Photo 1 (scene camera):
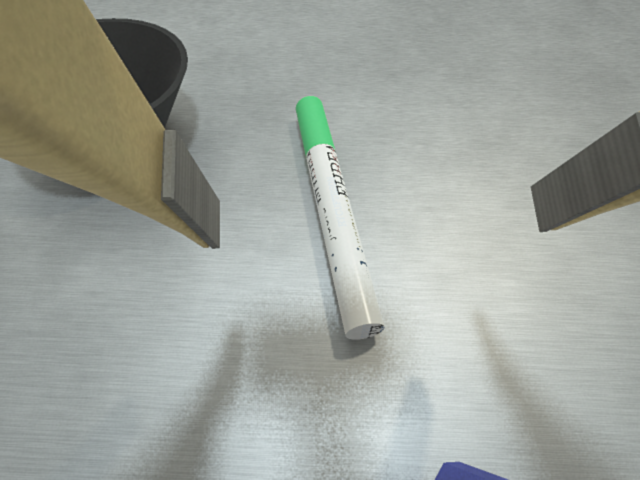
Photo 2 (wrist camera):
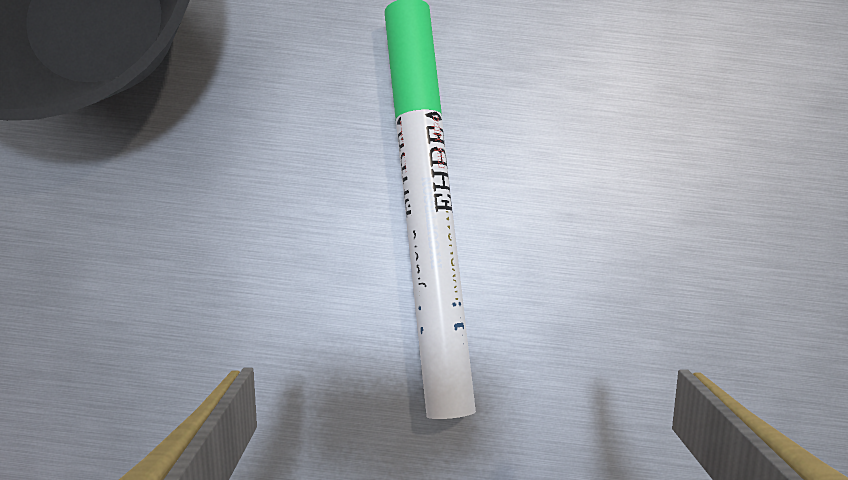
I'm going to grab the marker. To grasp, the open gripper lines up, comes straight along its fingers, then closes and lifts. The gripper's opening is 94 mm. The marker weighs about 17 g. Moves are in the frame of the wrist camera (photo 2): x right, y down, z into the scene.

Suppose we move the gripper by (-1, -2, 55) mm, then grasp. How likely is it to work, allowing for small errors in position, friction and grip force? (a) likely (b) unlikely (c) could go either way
c

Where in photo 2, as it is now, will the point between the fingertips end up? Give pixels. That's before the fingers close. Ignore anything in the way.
(450, 344)

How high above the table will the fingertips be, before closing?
13 mm

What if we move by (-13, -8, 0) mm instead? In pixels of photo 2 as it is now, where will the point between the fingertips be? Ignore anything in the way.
(408, 362)

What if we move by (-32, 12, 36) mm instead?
(345, 404)

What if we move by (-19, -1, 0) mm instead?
(382, 392)

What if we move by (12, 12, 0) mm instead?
(516, 451)

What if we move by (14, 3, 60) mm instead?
(493, 355)

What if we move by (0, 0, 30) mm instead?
(457, 368)

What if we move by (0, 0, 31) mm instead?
(457, 367)
